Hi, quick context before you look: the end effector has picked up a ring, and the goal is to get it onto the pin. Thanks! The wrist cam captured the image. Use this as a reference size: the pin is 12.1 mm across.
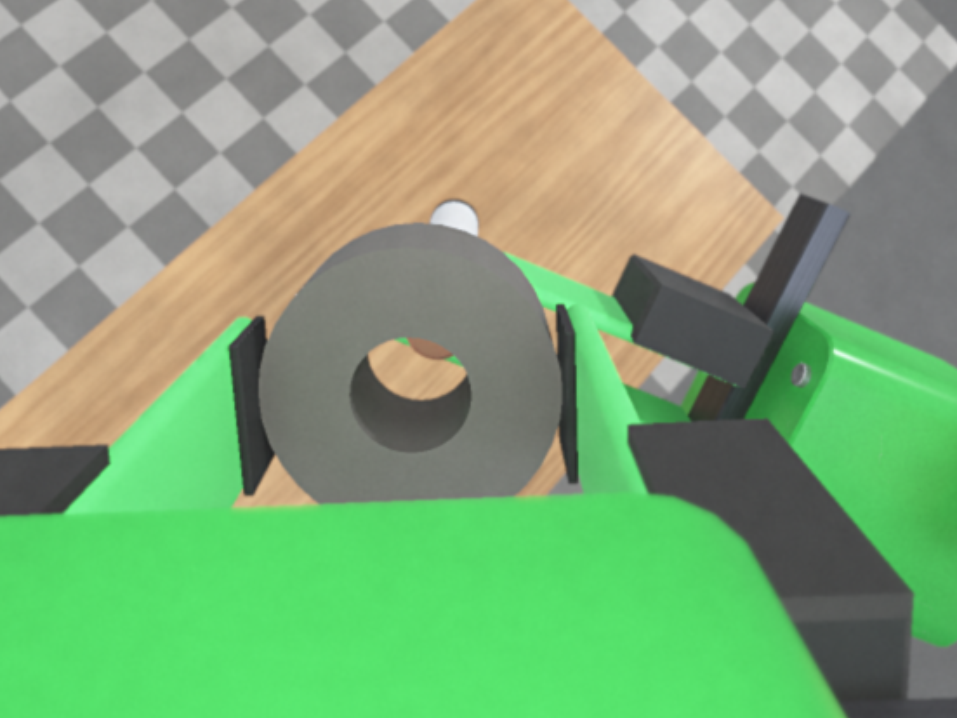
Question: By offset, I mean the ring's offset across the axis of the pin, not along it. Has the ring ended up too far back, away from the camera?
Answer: Yes
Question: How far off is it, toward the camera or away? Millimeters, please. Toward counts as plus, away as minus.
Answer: -1 mm
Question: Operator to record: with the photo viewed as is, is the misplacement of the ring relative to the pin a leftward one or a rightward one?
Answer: Leftward
